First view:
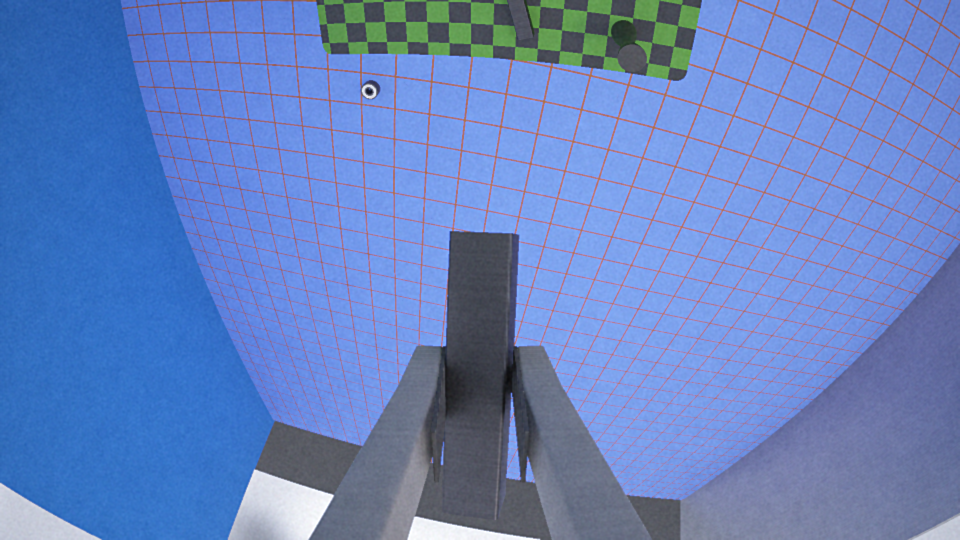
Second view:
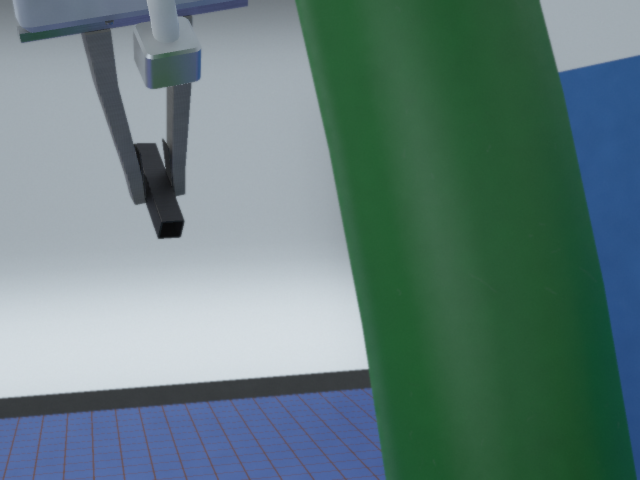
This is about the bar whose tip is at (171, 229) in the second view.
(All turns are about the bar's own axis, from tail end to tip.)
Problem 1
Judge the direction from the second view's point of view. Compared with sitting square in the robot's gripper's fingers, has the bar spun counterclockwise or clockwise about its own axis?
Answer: clockwise
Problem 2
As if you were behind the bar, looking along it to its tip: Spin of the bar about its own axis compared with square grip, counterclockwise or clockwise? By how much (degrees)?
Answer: counterclockwise, 11 degrees
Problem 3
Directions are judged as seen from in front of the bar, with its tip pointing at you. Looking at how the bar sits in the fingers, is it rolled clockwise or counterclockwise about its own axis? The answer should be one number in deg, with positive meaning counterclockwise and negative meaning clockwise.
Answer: -11
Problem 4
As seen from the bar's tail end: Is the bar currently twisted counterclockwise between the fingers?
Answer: yes
